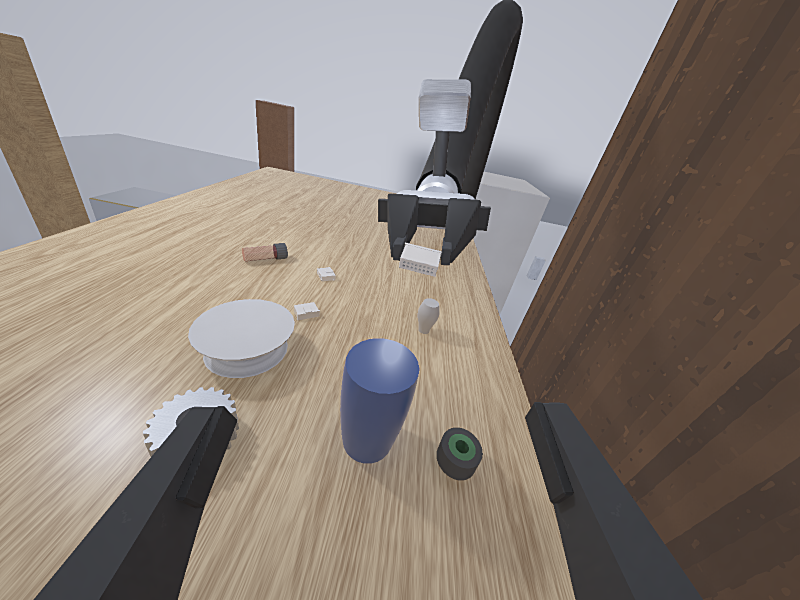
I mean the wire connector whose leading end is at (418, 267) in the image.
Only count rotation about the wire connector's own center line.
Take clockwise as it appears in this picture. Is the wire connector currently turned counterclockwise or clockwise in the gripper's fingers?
Clockwise
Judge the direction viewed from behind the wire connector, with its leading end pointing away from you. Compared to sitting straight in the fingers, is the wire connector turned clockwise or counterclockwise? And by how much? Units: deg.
Counterclockwise, 8°
